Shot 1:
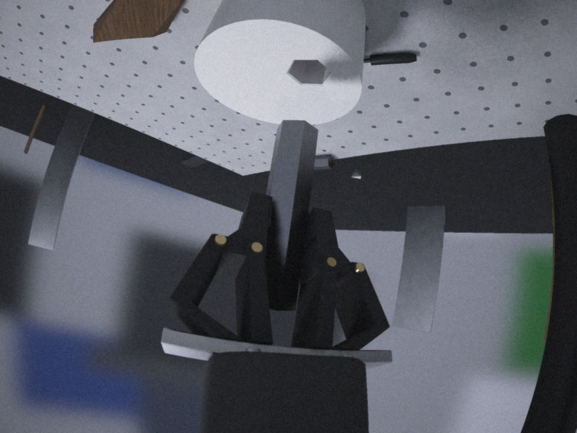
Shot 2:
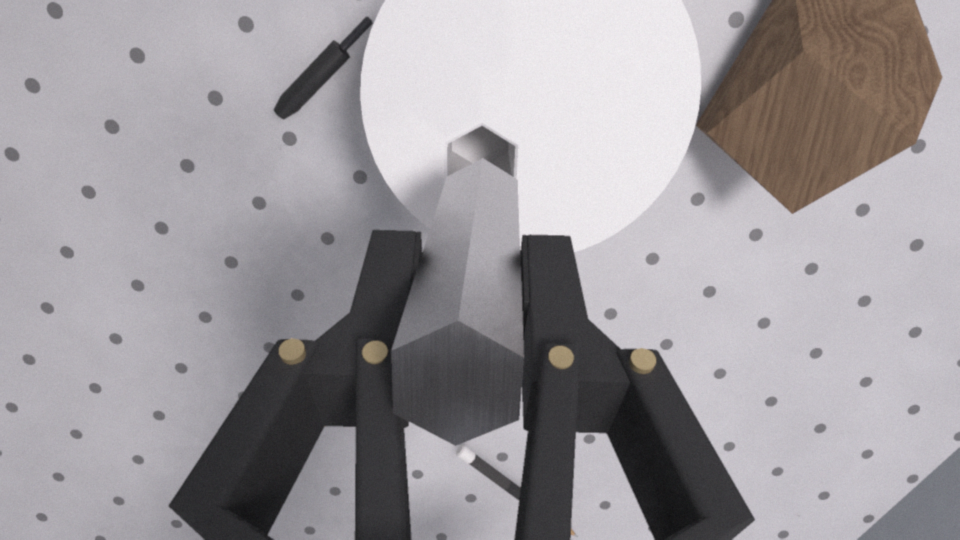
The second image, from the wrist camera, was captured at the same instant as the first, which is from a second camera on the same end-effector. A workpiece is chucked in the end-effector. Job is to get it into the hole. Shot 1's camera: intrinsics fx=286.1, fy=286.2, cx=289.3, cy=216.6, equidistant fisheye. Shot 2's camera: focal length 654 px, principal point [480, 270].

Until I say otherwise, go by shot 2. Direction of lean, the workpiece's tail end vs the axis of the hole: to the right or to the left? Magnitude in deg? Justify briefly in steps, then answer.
Leading end at [481, 197]
50 mm back along its center line: [472, 265]
If it were straight, that would be at [482, 265]
The difference has a component of 9.6 px to the left
At about 4.36 px/mm, that's 9.6 / 4.36 = 2.2 mm
Its tail end leans asin(2.2 / 50) = 3° that way, so its leading end points to the right
Answer: Left, 3 deg

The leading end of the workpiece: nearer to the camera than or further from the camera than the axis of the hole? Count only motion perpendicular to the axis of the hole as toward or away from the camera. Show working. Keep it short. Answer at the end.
Shot 2: leading end at [481, 197], hole at [480, 165]
Shot 1: leading end at [297, 129], hole at [309, 73]
Let g be the gap along the axis, d the offset away from shot 2's camera, and s the offset to the right in shot 2
s ≈ 0.1 mm
In shot 2 it looks 9.7 mm out along the axis: 0.26 g + 0.97 d = 9.7
In shot 1 it looks 32.8 mm out along the axis: 0.77 g - 0.62 d - 0.13 s = 32.8
Solving: g = 41.7 mm, d = -1.2 mm
Answer: Nearer

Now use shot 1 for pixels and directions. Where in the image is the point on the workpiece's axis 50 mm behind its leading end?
[285, 214]

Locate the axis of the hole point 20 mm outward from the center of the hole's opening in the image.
[304, 98]

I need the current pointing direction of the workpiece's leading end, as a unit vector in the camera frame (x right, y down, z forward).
[0.13, -0.98, 0.17]

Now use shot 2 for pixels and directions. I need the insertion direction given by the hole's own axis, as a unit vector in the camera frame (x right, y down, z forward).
[0.00, -0.41, 0.91]

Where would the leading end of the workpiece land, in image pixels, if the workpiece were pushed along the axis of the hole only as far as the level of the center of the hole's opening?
[481, 161]

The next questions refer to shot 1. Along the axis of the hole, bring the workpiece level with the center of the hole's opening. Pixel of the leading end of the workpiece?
[308, 74]
